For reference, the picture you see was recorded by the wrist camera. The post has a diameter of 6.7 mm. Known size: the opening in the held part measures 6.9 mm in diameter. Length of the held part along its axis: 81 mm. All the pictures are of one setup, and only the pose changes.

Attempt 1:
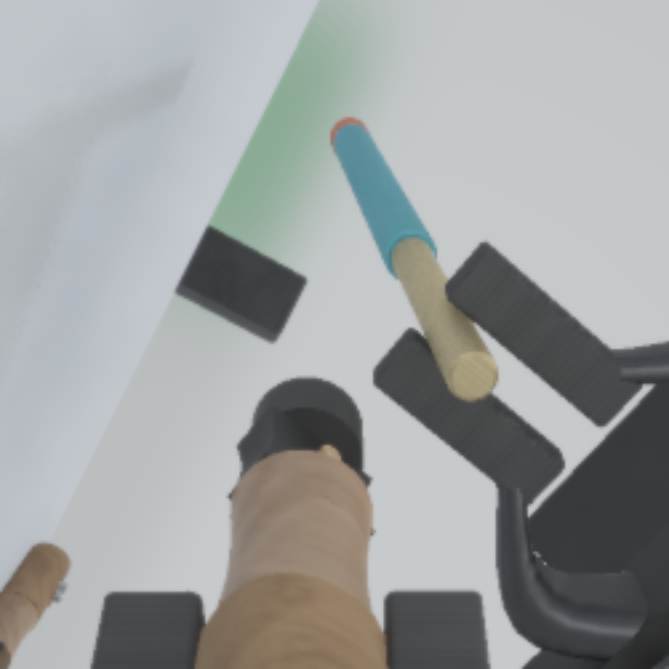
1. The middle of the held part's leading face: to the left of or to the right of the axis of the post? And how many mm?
Left, 21.3 mm

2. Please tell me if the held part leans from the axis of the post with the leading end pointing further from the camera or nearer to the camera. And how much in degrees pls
Further, 2 degrees

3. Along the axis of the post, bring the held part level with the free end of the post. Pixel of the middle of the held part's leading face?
[304, 413]

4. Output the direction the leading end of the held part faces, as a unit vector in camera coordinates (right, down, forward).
[-0.01, -0.50, 0.87]

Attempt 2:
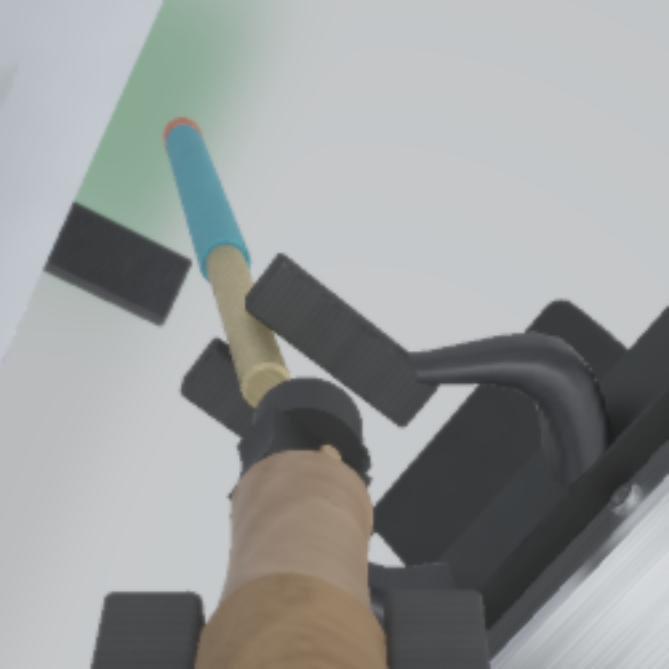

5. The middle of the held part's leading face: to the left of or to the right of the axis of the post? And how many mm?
Right, 3.0 mm

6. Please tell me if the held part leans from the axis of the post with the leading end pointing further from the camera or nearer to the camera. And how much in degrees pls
Further, 4 degrees

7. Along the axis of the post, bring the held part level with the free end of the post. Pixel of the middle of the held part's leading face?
[291, 387]

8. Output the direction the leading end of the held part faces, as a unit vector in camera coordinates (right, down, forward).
[-0.01, -0.50, 0.87]

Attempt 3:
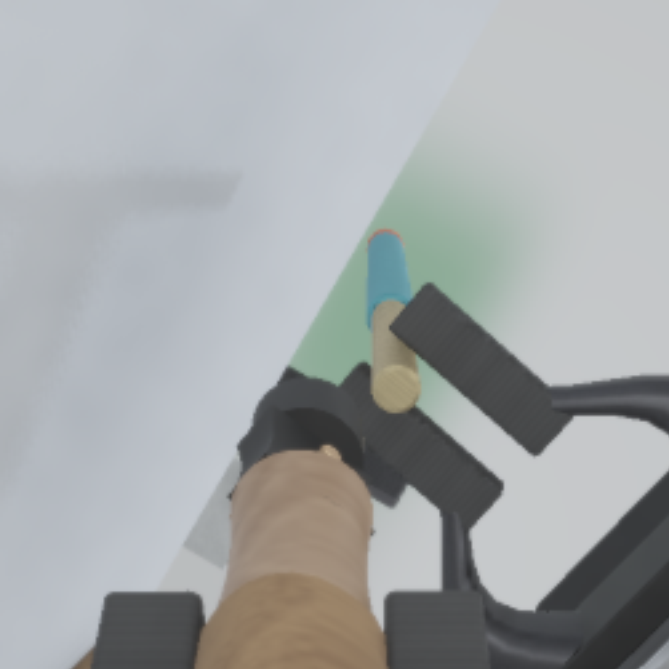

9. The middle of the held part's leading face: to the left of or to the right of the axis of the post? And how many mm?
Left, 11.2 mm

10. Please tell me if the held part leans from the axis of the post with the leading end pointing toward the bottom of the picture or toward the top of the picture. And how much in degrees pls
Up, 8 degrees

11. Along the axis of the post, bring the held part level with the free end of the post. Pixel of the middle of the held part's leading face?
[314, 392]

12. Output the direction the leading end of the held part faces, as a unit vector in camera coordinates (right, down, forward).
[-0.01, -0.50, 0.87]

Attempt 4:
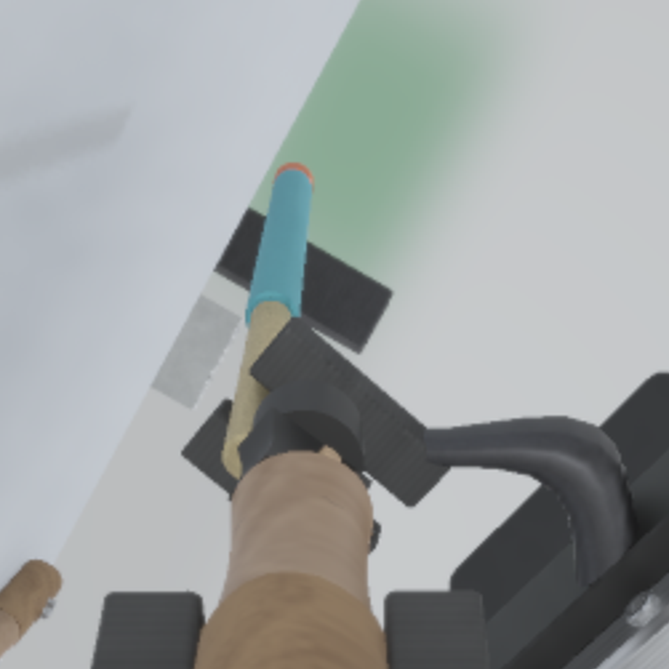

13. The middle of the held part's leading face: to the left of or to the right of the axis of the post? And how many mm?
Right, 6.7 mm

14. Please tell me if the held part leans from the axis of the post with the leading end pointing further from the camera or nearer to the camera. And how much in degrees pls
0 degrees

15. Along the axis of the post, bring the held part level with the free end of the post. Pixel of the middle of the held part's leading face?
[307, 430]

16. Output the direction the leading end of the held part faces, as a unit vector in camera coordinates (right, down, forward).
[-0.01, -0.49, 0.87]

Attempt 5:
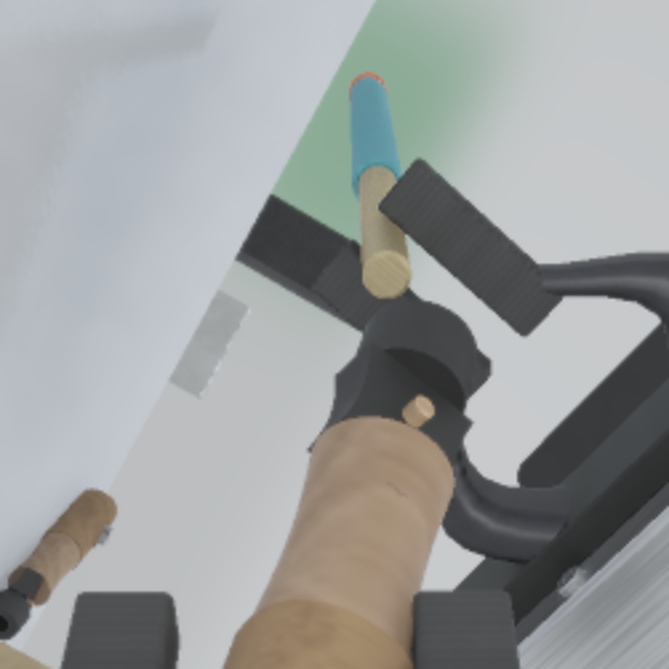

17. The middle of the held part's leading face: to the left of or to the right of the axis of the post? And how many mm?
Right, 2.9 mm

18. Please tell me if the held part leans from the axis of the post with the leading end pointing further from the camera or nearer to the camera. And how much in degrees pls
Nearer, 14 degrees

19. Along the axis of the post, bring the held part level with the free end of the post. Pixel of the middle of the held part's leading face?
[409, 278]

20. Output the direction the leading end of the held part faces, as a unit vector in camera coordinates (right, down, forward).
[0.22, -0.70, 0.68]

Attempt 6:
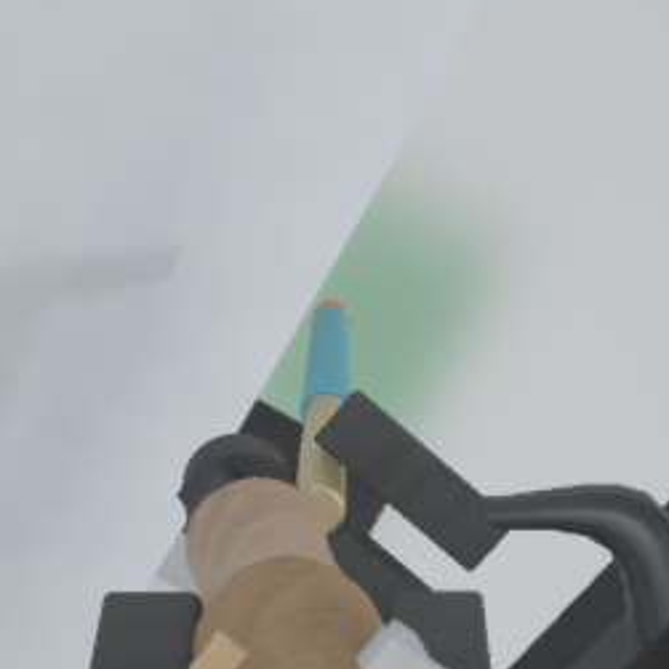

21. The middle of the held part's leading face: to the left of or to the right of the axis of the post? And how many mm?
Left, 10.7 mm

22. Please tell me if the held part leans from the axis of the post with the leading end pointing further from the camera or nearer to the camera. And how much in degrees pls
Further, 2 degrees

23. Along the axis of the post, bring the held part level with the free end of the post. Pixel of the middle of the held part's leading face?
[239, 476]

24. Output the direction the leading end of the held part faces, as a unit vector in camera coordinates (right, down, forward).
[-0.18, -0.34, 0.92]

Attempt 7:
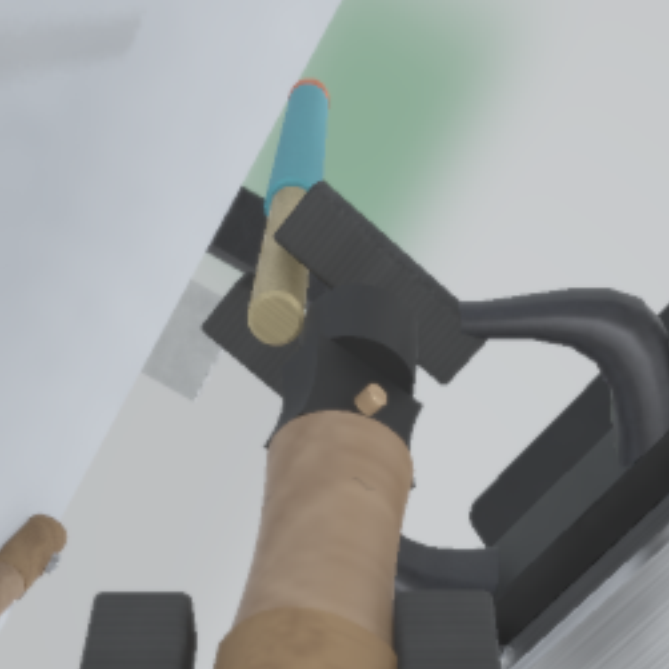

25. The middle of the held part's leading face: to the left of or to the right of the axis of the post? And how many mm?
Right, 9.9 mm

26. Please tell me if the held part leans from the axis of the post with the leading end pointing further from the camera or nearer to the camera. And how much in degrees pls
Nearer, 18 degrees

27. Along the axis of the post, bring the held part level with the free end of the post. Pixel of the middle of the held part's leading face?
[361, 323]

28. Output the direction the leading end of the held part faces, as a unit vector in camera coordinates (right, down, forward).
[0.10, -0.74, 0.67]

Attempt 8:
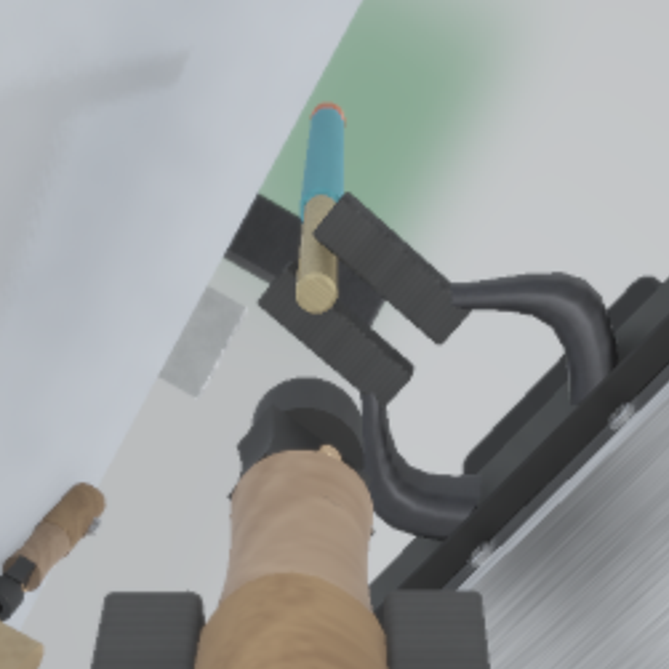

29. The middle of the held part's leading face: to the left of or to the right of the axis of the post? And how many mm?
0.0 mm

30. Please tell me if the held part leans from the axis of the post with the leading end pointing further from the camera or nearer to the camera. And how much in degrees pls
0 degrees

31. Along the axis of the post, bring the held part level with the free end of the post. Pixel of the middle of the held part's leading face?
[316, 294]

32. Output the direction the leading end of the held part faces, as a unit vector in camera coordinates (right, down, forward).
[-0.01, -0.50, 0.87]
